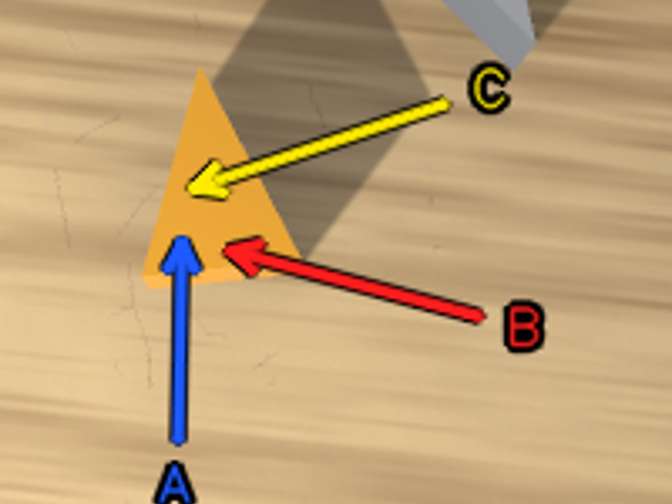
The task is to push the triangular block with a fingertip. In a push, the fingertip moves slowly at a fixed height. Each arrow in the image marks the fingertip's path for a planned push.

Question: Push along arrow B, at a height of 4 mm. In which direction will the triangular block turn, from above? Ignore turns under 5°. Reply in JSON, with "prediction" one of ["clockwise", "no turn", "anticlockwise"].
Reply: {"prediction": "clockwise"}
